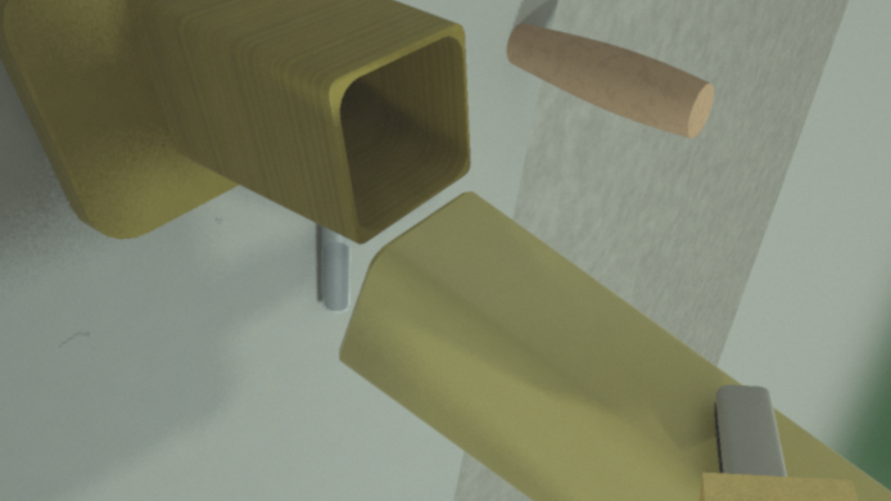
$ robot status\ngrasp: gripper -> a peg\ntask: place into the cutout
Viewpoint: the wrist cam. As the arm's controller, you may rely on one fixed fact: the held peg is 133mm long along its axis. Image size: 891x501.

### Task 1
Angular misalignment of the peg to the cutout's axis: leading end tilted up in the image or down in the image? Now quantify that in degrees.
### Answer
11° up

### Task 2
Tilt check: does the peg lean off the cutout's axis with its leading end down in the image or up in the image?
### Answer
Up

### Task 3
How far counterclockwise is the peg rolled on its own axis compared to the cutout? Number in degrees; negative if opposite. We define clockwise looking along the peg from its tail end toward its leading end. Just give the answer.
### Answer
-9

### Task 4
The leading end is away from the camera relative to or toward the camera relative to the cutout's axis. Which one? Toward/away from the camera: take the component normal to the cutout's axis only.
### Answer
Toward

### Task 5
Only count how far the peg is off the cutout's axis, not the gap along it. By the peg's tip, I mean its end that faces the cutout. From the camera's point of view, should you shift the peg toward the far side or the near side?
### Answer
The far side

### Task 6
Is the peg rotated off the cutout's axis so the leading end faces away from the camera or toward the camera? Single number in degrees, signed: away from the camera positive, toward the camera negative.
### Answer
-16

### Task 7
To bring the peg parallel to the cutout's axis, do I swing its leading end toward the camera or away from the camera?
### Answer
Away
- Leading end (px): (404,271)
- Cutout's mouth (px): (411,135)
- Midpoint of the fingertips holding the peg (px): (727,488)
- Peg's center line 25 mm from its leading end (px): (499,340)
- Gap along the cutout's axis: 17.5 mm
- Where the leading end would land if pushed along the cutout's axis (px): (342,240)
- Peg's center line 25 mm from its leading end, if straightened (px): (499,319)
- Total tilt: 19°
